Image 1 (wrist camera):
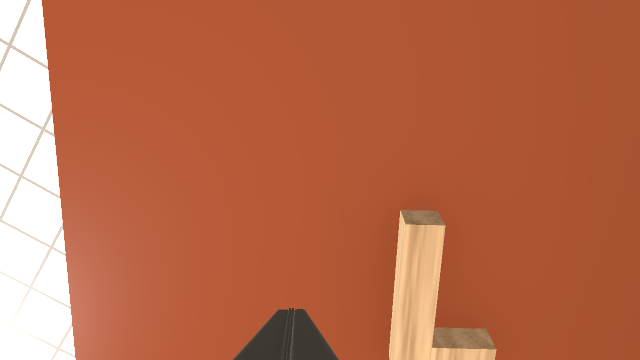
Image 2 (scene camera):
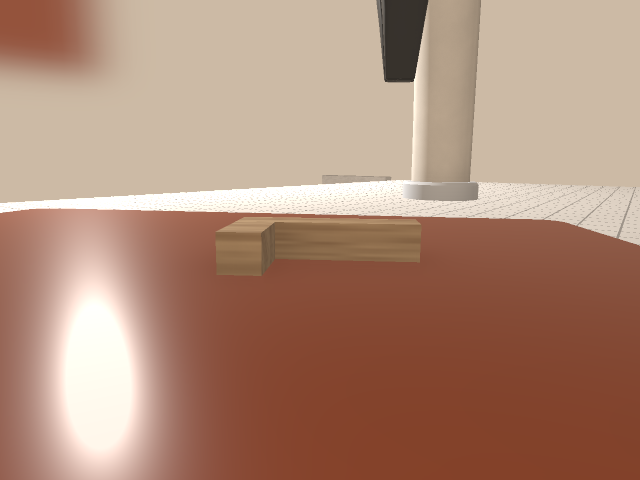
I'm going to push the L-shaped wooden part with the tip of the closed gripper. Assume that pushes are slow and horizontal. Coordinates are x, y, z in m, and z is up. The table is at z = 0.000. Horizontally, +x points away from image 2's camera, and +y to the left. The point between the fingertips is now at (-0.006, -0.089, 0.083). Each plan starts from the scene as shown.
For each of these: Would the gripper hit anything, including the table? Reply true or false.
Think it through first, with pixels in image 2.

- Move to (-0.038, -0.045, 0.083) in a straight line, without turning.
Path of the gripper's tip: (399, 81) to (313, 68)
Height above the table: 0.083 m to 0.083 m
Nothing is in the way.
Answer: false

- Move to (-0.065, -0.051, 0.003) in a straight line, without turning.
Path of the gripper's tip: (399, 81) to (324, 252)
Height above the table: 0.083 m to 0.003 m
After 0.090 m, a finger hits the L-shaped wooden part at (355, 221).
Answer: true

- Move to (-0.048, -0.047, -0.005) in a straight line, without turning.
Path of the gripper's tip: (399, 81) to (316, 262)
Height above the table: 0.083 m to -0.005 m
After 0.090 m, a finger hits the L-shaped wooden part at (316, 218).
Answer: true

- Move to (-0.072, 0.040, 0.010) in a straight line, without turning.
Path of the gripper's tip: (399, 81) to (101, 237)
Height above the table: 0.083 m to 0.010 m
Nothing is in the way.
Answer: false

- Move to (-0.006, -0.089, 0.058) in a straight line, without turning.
Path of the gripper's tip: (399, 81) to (397, 130)
Height above the table: 0.083 m to 0.058 m
Nothing is in the way.
Answer: false
